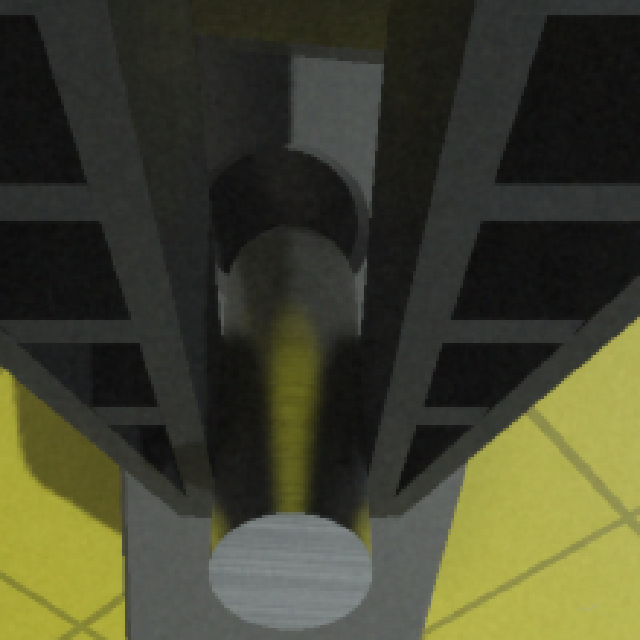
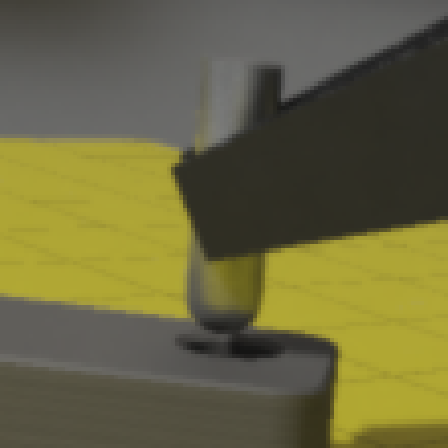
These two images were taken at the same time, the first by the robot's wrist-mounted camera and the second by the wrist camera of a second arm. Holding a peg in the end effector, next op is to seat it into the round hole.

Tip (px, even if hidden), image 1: (290, 260)
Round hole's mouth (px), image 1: (279, 233)
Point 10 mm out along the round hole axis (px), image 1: (279, 302)
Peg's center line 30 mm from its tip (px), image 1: (290, 507)
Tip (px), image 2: (221, 332)
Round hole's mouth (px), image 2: (230, 345)
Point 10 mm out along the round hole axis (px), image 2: (236, 273)
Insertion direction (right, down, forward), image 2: [-0.13, 0.95, 0.27]
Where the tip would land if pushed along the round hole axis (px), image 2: (219, 345)
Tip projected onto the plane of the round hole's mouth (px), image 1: (290, 248)

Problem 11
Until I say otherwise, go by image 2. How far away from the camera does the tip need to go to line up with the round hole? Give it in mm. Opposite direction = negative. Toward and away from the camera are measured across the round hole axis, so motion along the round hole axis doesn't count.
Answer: 0.9

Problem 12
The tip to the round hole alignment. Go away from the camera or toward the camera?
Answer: Away

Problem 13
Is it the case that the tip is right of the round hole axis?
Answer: No

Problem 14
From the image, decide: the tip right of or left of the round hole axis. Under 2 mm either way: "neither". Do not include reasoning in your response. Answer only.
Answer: neither
